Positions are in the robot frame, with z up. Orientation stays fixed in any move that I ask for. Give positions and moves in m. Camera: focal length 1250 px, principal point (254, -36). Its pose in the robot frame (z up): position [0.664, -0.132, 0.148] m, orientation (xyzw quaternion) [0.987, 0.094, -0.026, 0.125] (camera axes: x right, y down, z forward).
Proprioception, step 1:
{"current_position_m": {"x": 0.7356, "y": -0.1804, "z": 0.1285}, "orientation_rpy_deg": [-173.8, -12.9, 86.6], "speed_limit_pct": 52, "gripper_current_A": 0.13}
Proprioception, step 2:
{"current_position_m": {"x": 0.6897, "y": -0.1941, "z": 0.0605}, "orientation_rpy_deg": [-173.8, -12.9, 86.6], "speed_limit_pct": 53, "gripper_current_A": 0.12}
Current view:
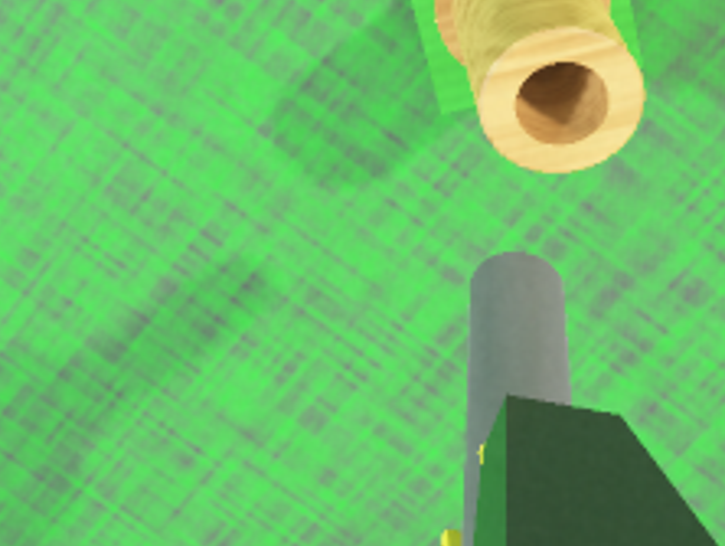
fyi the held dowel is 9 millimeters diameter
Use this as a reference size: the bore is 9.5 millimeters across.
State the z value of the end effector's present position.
0.0605 m

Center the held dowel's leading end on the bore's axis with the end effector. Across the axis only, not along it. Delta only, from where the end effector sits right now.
{"x": 0.0023, "y": 0.0156, "z": 0.0018}

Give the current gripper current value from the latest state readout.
0.12 A

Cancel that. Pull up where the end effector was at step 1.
{"x": 0.7356, "y": -0.1804, "z": 0.1285}
